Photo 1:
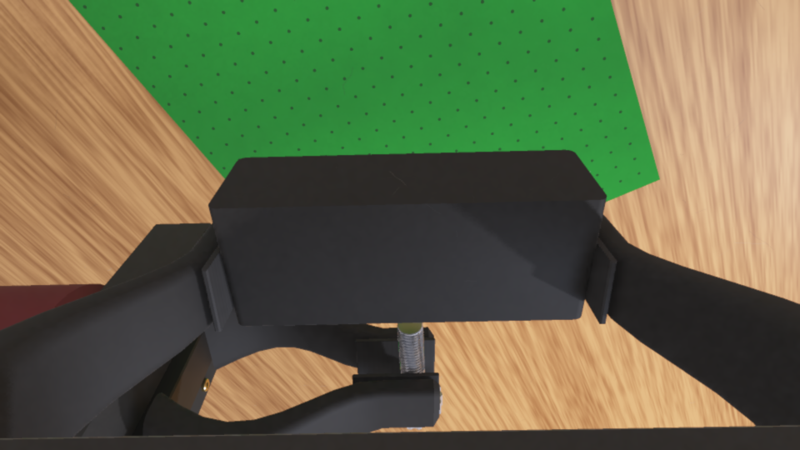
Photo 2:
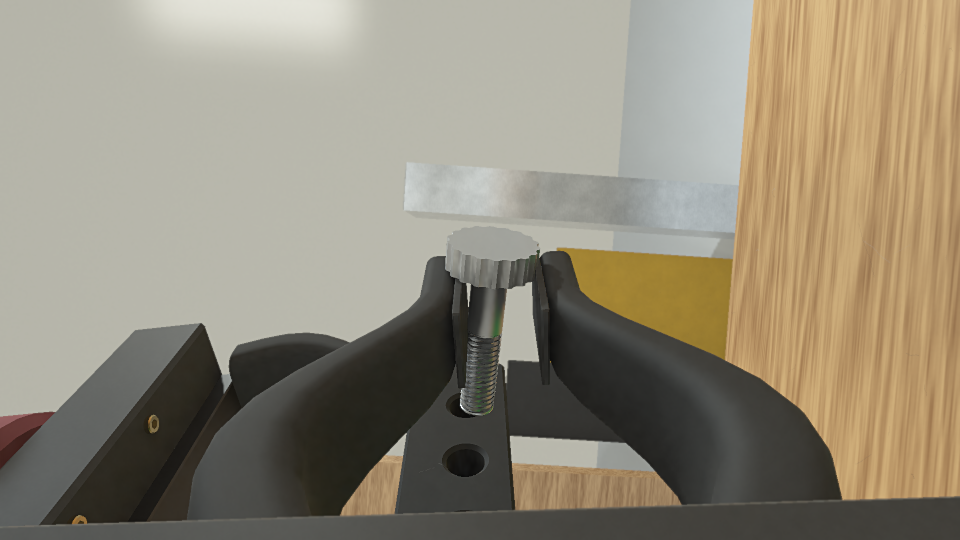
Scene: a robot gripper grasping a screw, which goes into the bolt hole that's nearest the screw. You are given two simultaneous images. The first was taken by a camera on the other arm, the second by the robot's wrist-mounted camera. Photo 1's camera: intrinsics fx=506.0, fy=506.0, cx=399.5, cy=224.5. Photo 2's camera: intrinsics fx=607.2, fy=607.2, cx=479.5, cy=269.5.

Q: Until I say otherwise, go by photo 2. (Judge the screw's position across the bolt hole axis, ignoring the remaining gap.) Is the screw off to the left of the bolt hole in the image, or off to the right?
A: It's off to the right.
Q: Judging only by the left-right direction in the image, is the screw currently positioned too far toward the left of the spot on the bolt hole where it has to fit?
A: No
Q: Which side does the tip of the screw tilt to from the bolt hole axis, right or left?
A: left
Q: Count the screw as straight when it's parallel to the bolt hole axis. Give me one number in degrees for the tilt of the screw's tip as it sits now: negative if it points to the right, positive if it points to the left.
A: +6°
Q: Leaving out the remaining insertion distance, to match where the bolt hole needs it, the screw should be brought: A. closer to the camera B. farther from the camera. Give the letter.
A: B
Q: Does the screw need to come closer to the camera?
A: No.
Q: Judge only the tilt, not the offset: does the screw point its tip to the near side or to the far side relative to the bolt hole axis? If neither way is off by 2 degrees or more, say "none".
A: none
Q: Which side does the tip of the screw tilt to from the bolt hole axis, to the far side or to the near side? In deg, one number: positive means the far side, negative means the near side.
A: -1
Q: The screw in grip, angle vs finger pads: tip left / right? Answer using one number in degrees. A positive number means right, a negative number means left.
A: -8
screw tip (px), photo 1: (410, 324)
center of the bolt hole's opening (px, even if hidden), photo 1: (412, 286)
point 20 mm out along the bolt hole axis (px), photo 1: (413, 339)
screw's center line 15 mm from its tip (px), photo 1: (411, 356)
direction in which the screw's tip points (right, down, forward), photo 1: [-0.05, -0.80, -0.60]
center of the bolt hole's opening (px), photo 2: (465, 459)
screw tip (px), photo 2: (476, 406)
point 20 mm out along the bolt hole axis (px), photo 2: (463, 392)
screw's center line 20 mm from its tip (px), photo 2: (484, 330)
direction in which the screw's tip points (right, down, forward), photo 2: [-0.09, 0.91, 0.41]
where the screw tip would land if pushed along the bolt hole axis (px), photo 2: (477, 461)
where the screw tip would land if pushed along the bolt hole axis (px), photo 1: (409, 279)
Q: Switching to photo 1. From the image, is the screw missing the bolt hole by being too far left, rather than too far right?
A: Yes
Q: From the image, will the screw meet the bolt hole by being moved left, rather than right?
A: No
